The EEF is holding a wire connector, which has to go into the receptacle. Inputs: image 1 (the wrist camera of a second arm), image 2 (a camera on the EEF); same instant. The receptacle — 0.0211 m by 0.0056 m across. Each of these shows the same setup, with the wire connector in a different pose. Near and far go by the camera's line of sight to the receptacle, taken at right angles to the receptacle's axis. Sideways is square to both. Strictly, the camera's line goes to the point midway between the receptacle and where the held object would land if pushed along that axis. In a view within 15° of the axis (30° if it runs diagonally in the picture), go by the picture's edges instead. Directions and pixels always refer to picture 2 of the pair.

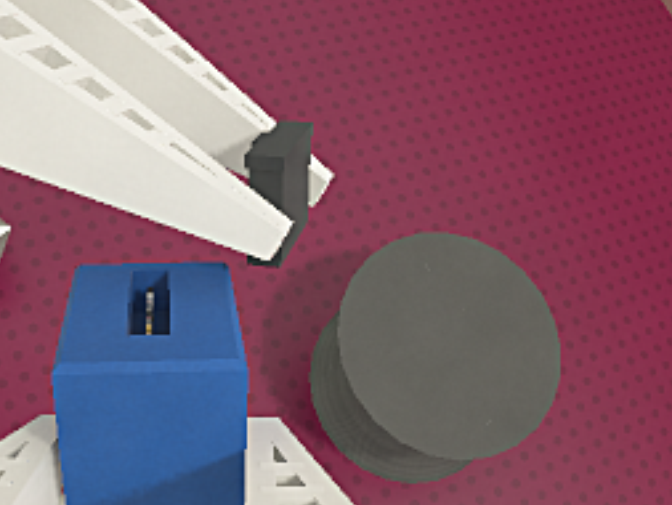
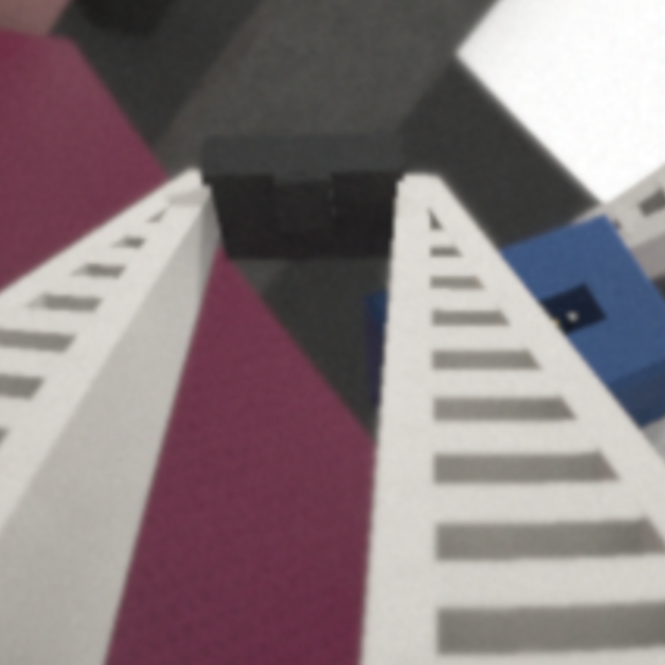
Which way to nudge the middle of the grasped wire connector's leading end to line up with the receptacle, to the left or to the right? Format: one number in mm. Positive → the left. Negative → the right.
-24
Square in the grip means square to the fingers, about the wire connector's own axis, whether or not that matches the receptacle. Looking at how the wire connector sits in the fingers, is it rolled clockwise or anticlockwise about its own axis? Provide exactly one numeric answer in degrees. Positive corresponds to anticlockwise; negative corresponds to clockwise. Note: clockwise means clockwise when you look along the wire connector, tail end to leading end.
+4
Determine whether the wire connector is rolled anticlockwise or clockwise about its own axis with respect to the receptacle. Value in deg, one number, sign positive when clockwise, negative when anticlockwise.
+20
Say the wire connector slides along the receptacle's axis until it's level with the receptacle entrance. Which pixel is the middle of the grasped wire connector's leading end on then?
(312, 249)

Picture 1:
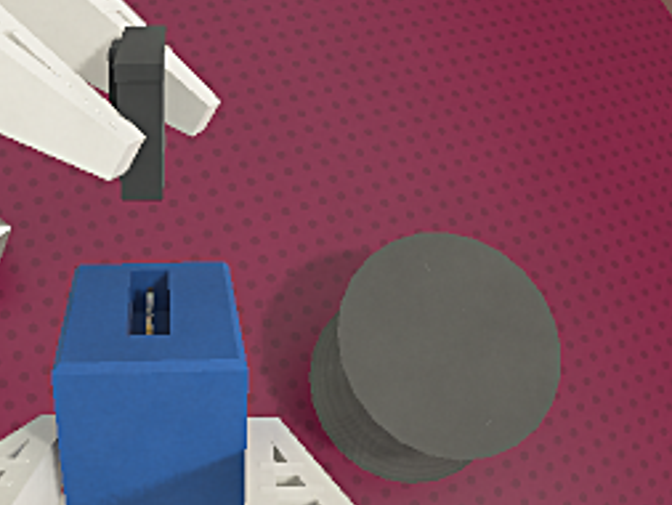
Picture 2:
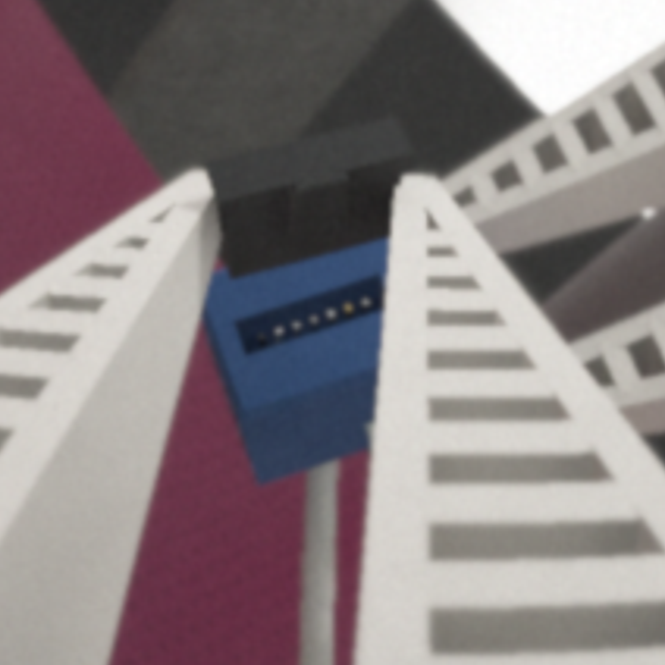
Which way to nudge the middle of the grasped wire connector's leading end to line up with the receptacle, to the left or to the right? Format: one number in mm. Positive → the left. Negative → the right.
0
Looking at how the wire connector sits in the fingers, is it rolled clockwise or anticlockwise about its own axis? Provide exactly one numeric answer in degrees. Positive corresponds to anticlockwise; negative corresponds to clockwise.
+23
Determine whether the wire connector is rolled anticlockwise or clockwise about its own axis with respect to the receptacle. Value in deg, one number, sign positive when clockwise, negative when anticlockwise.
+1
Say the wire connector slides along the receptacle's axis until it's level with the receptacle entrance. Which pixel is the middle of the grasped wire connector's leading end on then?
(313, 314)

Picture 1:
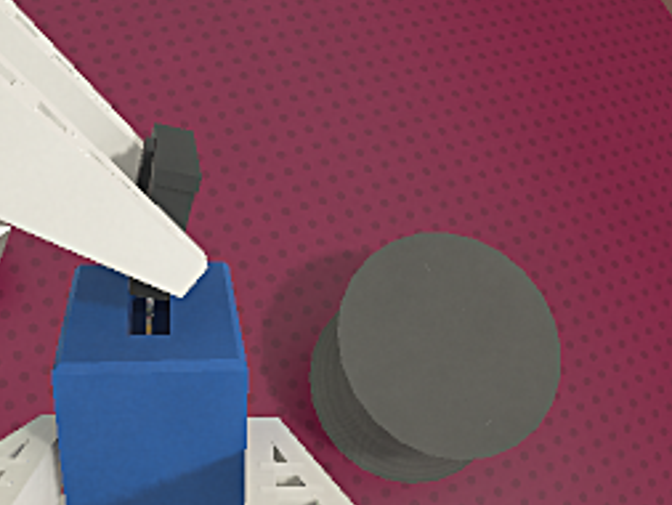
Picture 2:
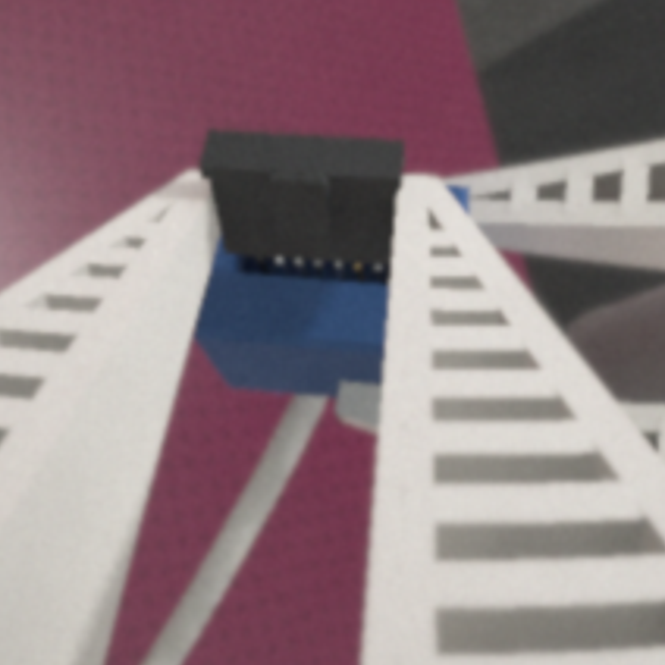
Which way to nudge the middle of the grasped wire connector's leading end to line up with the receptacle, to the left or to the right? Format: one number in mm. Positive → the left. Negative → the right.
0
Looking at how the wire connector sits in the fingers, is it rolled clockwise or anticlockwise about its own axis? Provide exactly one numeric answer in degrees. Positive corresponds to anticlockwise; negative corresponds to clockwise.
-3
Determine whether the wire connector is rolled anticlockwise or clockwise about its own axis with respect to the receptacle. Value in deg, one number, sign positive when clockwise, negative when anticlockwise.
-1
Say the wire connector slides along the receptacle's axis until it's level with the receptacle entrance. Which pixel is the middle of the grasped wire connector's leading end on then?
(316, 258)

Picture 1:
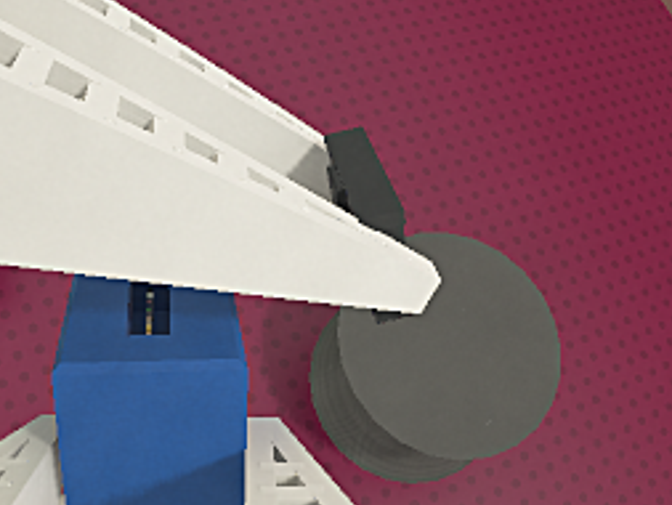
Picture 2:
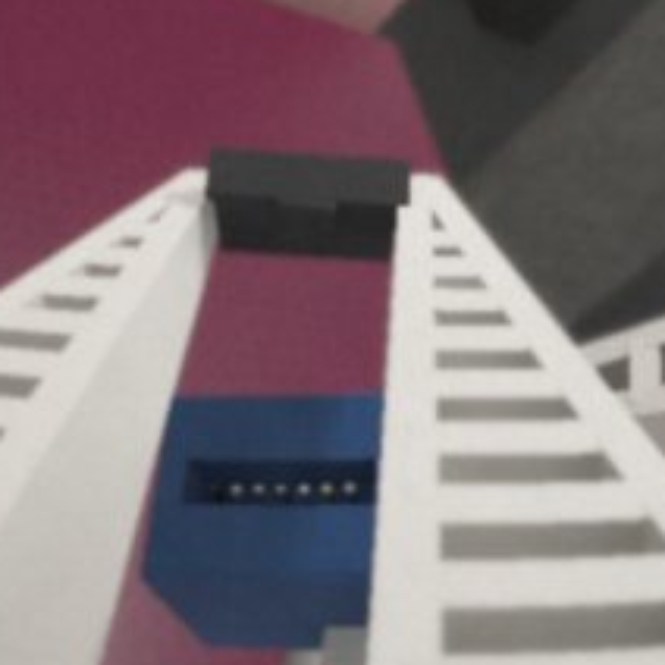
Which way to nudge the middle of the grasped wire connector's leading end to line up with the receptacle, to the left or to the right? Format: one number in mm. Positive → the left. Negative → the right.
+13
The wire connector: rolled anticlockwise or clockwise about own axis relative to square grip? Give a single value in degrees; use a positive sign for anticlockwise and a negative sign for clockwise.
0
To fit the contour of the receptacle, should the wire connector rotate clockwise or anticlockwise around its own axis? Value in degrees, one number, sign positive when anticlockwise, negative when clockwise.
0
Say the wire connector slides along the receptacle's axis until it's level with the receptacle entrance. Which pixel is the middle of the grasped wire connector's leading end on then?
(312, 257)

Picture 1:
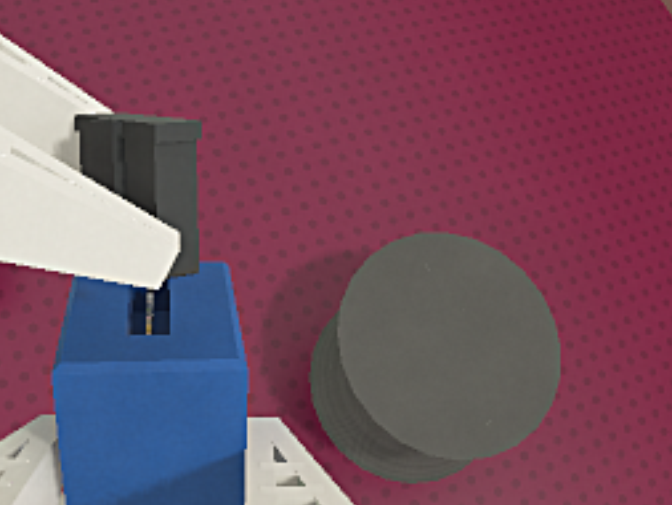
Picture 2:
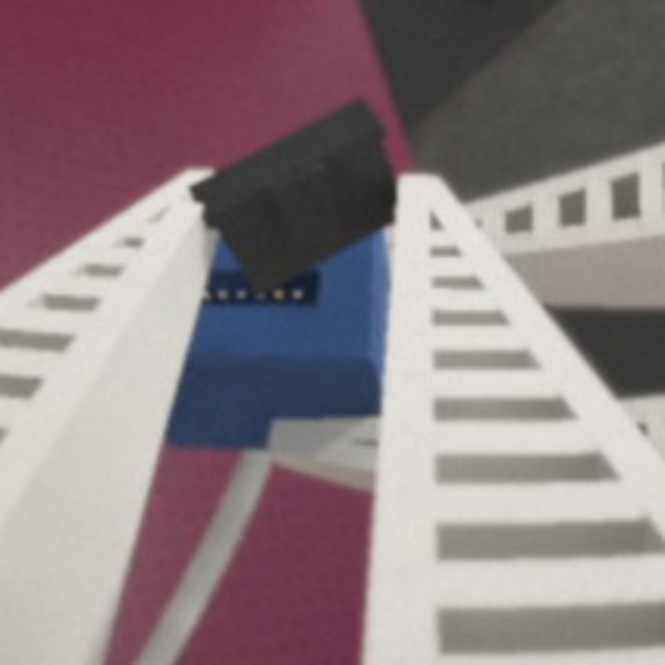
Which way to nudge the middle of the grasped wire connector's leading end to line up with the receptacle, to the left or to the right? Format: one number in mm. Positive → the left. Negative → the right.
+12
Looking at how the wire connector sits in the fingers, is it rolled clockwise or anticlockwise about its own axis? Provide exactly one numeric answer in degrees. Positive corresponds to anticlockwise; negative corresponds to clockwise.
+28
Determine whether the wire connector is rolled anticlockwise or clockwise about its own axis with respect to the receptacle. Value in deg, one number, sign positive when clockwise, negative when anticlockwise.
-28
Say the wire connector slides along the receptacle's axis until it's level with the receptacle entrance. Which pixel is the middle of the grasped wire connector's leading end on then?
(335, 292)
